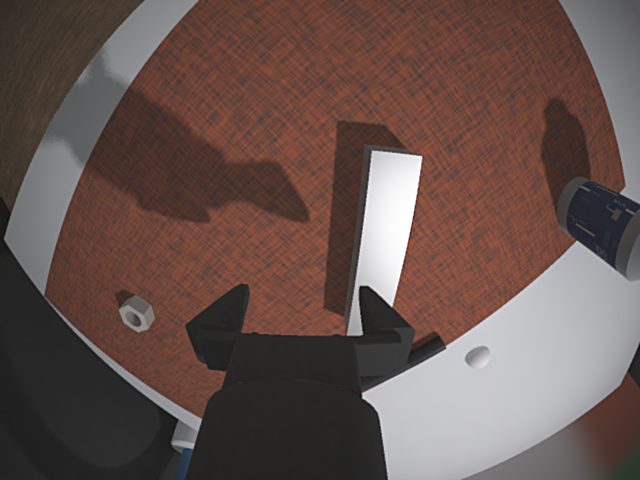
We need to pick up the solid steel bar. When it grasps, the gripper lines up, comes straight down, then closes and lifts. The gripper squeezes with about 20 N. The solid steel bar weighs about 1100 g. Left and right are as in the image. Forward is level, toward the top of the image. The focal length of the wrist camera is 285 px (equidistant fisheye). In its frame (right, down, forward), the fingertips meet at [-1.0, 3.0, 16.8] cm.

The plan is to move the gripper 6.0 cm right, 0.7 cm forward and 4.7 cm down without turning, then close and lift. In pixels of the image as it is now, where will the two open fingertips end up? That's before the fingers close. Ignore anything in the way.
[344, 244] and [429, 245]

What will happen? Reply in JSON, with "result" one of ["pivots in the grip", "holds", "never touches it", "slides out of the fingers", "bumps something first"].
{"result": "holds"}

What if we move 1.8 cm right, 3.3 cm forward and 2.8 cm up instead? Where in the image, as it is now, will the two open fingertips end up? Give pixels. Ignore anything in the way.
[265, 268] and [408, 268]

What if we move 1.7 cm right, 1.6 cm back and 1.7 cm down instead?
[281, 294] and [378, 294]

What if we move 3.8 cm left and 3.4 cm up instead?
[172, 321] and [290, 330]

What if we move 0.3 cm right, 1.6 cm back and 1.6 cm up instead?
[252, 326] and [363, 328]
